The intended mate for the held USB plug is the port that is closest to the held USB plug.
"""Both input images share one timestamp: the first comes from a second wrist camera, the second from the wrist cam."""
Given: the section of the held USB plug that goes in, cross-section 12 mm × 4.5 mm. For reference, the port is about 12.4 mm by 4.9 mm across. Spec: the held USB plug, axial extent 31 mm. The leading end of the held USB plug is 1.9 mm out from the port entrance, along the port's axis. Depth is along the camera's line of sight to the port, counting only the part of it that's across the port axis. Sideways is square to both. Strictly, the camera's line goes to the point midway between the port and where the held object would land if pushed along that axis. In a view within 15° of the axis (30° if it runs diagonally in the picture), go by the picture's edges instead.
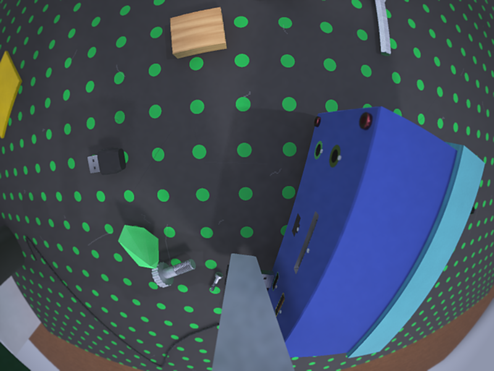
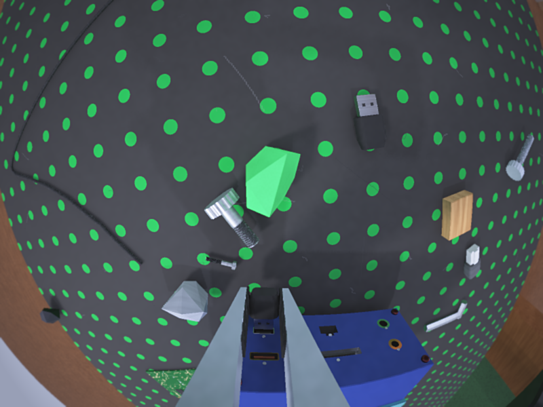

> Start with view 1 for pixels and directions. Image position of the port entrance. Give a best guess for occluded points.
(275, 281)

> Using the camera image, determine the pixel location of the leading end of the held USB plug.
(272, 279)

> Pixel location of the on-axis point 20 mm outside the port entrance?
(245, 277)

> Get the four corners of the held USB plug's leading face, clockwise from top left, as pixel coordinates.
(274, 270), (274, 275), (270, 288), (269, 283)

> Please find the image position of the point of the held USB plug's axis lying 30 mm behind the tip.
(226, 274)

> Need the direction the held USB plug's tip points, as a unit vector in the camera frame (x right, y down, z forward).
[0.99, 0.15, 0.07]

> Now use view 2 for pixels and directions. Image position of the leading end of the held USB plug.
(263, 326)

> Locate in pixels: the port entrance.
(263, 330)

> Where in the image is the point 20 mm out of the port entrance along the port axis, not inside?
(265, 308)

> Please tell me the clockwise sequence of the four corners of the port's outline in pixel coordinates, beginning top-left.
(253, 327), (273, 328), (273, 333), (253, 333)

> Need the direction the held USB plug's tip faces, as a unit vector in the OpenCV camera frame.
[-0.03, 0.95, 0.30]

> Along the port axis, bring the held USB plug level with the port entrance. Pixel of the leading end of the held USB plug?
(263, 328)

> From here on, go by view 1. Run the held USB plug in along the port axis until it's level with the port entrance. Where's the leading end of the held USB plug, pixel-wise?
(275, 280)

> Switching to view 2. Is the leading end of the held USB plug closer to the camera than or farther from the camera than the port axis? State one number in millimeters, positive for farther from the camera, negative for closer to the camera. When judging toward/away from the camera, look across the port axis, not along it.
1.7

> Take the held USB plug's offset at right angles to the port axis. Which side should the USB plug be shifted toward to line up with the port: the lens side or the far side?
the lens side
